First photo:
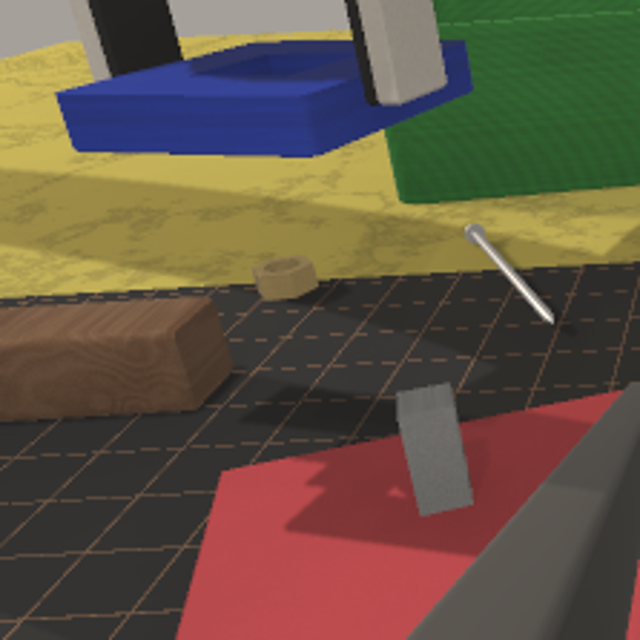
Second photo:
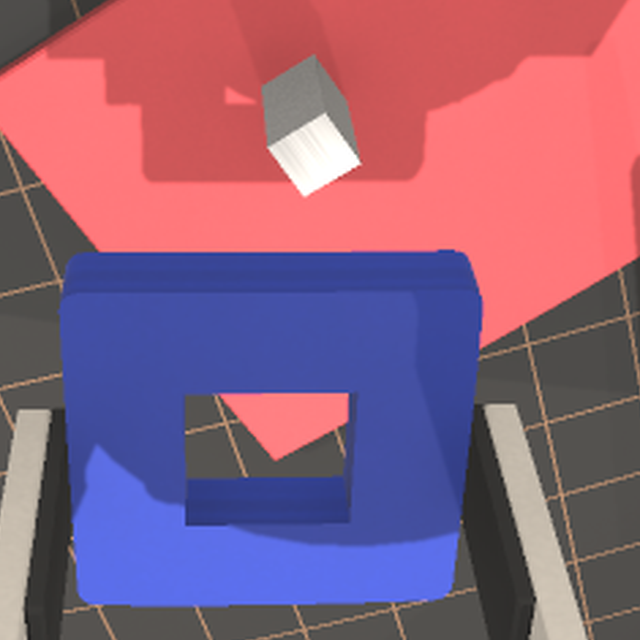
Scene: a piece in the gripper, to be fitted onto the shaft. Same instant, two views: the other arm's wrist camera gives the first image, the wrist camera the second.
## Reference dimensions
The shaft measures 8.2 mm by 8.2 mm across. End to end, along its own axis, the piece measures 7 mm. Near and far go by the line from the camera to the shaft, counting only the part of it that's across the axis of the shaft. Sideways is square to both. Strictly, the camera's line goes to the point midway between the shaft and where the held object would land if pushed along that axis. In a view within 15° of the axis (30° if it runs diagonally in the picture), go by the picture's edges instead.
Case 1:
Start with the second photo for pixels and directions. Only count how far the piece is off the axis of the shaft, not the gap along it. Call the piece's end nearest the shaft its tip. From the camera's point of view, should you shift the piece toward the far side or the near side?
The near side
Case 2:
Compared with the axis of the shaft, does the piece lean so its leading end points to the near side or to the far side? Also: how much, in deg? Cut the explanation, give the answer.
Far side, 0.6°
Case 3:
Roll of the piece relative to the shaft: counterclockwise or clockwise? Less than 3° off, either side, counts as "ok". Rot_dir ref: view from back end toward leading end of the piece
Clockwise
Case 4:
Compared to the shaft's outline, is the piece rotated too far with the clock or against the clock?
with
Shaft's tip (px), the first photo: x=424, y=399
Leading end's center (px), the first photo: x=289, y=118
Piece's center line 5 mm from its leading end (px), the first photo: x=280, y=81
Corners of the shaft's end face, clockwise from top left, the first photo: x=396, y=392, x=450, y=382, x=452, y=405, x=396, y=416
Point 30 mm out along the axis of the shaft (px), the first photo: x=384, y=217
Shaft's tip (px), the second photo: x=314, y=155
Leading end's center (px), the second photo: x=266, y=415
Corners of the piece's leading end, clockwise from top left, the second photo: x=64, y=250, x=472, y=247, x=440, y=552, x=83, y=556
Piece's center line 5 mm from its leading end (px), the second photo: x=268, y=446
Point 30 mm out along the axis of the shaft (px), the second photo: x=335, y=285
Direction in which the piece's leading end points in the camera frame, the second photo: [-0.02, -0.36, 0.93]
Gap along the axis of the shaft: 0.0457 m
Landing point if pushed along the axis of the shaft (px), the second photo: x=250, y=192
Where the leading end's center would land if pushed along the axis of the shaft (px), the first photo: x=362, y=410
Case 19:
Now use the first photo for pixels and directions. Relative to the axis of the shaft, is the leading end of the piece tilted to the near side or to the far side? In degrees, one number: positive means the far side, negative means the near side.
-0.6
